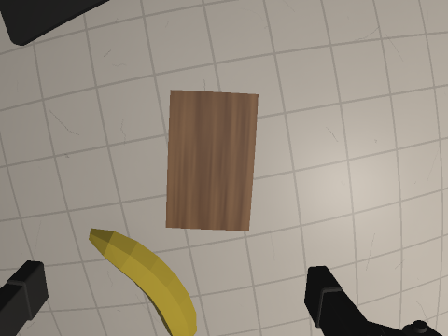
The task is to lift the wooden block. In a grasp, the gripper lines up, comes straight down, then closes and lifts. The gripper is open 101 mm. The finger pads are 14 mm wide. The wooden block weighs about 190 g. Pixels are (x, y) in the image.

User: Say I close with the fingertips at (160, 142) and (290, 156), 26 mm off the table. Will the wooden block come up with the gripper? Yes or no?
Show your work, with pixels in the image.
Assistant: Way in: clear.
The fingers overlap it by 25 mm from their tips.
Width at the pads: 60 mm
Once gripped, the pads press on it head-on.
Weight: about 190 g
Center of mass: (210, 157), 7 mm horizontally from the middle of where it's gripped
The pads can hold that.
Answer: Yes
